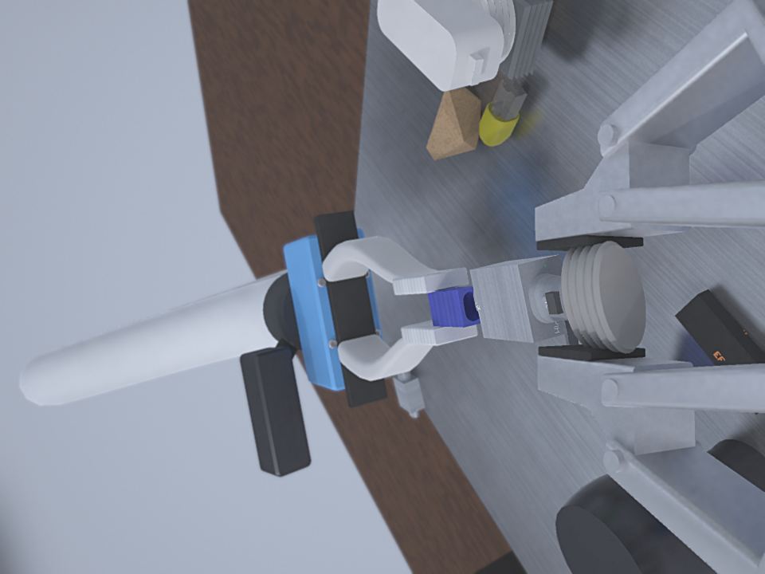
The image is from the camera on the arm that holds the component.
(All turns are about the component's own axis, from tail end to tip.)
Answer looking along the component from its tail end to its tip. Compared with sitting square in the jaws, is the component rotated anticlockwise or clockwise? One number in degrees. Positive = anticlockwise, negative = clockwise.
12
